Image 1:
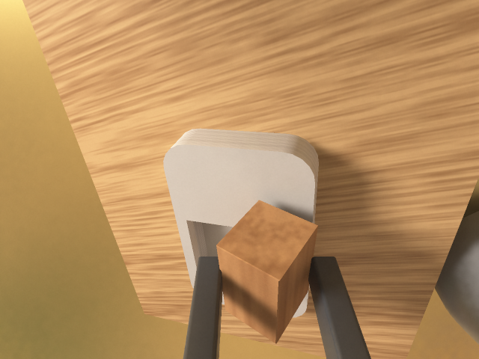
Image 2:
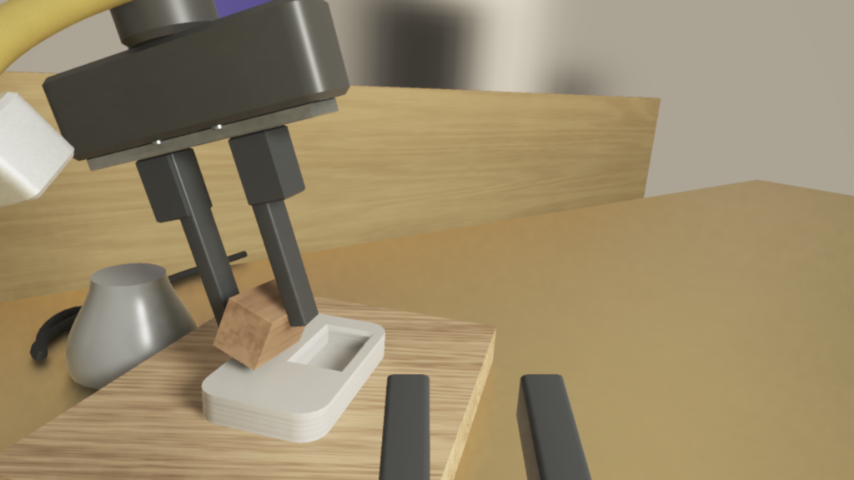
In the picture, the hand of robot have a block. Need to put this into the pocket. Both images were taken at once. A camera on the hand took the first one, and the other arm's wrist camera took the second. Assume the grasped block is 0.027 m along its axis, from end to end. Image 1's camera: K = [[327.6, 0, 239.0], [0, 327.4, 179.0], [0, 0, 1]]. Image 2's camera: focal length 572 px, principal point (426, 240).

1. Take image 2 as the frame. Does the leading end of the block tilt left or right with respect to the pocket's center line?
Left
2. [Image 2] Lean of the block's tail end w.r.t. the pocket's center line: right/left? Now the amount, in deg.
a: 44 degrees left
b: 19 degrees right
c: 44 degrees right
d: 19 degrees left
b
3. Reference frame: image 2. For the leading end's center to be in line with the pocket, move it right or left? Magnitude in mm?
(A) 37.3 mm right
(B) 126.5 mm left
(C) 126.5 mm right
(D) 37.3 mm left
A
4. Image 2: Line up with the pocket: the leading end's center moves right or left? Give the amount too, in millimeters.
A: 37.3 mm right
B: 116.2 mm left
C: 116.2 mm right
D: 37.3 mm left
A
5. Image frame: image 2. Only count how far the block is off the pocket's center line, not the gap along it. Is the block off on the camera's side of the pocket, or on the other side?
the camera's side
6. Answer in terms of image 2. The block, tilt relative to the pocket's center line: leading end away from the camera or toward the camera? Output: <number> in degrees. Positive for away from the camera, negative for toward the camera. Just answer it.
6
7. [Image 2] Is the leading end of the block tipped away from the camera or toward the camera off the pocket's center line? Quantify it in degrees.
6 degrees away
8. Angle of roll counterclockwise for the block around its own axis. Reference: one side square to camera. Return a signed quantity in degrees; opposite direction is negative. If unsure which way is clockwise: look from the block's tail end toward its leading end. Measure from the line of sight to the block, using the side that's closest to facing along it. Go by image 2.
-24
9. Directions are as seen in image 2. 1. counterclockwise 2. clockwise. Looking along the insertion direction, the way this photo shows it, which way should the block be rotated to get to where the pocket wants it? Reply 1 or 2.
1
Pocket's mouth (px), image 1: (222, 260)
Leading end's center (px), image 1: (285, 247)
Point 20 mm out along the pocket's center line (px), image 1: (206, 295)
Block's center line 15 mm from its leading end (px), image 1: (265, 274)
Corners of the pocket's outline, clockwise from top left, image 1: (191, 224), (244, 232), (250, 293), (203, 284)
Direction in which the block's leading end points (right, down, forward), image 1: [0.58, -0.54, 0.61]
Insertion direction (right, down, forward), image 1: [0.28, -0.55, 0.79]
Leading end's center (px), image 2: (258, 343)
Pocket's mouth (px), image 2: (333, 346)
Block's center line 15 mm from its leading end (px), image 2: (268, 318)
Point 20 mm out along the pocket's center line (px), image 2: (334, 310)
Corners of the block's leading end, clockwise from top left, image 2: (212, 345), (262, 319), (299, 341), (254, 371)
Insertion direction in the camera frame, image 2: [-0.06, 0.96, 0.28]
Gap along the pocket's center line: 5.6 mm
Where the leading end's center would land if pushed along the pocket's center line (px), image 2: (258, 353)
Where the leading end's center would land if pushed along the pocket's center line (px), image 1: (287, 238)
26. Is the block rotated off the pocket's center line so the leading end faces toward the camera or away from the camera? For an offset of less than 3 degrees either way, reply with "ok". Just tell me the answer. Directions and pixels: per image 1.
Toward
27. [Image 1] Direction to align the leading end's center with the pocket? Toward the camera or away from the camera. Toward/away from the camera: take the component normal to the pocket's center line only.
Away
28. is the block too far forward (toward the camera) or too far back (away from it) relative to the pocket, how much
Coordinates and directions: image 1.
too far forward, 28.9 mm
